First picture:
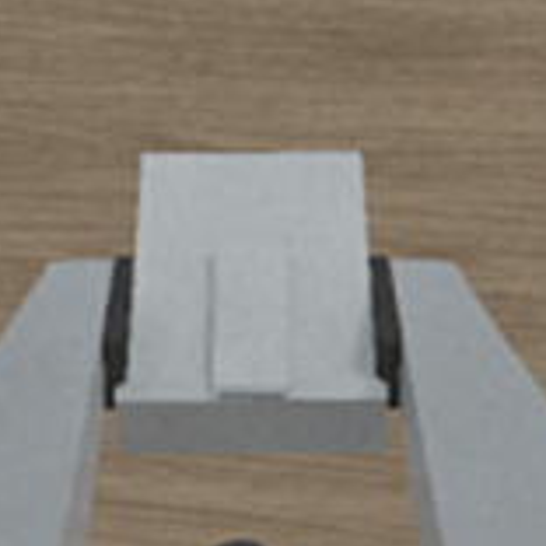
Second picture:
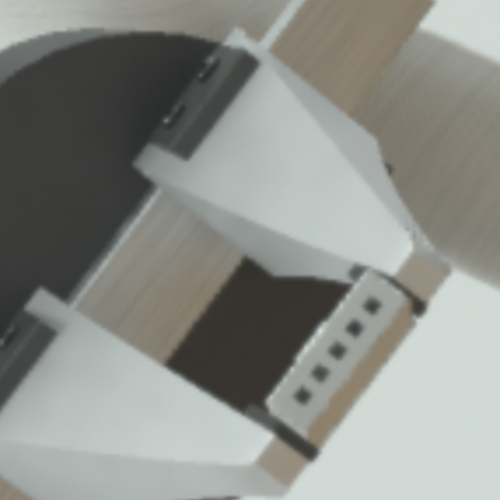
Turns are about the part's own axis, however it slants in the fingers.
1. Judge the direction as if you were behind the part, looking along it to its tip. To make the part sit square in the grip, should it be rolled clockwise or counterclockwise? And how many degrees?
clockwise, 1 deg
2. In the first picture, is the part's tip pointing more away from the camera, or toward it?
away
